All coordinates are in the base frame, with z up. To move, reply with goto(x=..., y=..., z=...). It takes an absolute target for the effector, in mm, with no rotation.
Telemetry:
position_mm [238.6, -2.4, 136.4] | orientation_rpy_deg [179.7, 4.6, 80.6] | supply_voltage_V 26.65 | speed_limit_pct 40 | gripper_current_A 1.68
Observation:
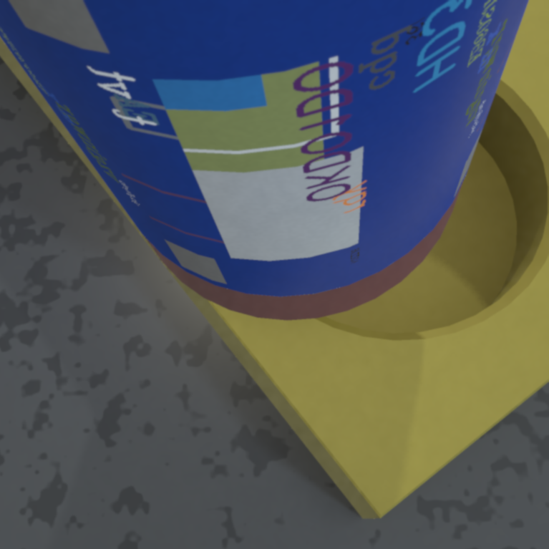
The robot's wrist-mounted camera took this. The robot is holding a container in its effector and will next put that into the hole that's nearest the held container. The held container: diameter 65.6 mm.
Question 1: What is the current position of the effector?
[238.6, -2.4, 136.4]
